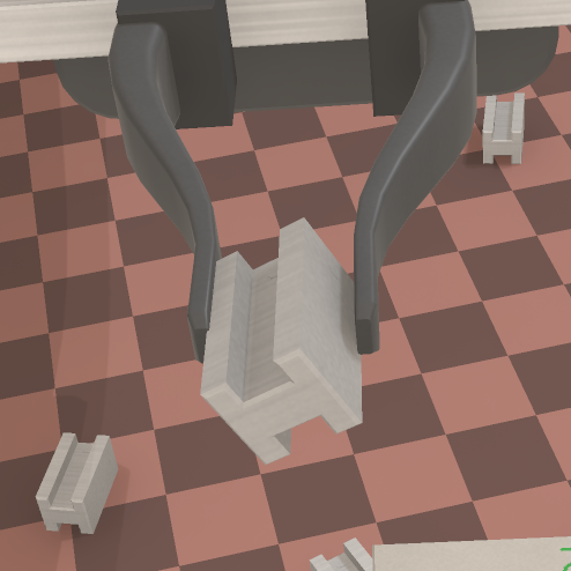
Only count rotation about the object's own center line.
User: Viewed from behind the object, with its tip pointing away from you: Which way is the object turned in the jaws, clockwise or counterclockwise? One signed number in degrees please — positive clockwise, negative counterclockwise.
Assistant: 27.0

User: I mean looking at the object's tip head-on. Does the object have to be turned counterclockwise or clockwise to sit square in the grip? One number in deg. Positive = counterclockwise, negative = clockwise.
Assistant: -27.0

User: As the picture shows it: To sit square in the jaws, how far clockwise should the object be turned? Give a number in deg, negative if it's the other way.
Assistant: 27.0
